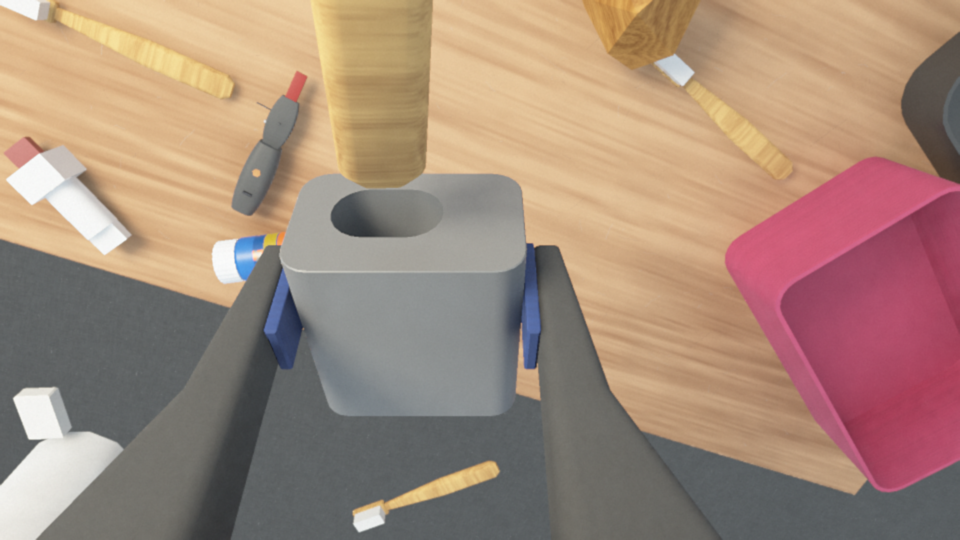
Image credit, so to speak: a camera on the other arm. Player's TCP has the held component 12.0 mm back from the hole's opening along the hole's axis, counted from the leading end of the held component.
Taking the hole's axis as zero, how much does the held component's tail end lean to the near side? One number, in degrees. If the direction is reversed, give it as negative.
17
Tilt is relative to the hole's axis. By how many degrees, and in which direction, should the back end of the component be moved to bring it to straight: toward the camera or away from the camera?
17°, away from the camera
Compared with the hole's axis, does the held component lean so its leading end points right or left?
left
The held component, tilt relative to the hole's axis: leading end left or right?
left
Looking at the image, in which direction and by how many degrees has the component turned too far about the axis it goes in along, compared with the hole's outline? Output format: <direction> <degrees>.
counterclockwise 7
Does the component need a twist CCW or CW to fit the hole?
It needs a 7° twist CW.
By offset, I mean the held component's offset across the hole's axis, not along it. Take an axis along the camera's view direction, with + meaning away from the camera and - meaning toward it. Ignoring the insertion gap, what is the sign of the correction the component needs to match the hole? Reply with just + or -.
+
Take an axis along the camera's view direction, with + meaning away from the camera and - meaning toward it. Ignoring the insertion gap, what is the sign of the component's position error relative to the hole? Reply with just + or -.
-
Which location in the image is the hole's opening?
[387, 212]
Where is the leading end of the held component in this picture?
[383, 178]
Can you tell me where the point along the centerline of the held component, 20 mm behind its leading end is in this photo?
[378, 92]
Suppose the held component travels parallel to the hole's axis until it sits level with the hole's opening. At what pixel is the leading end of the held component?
[390, 230]
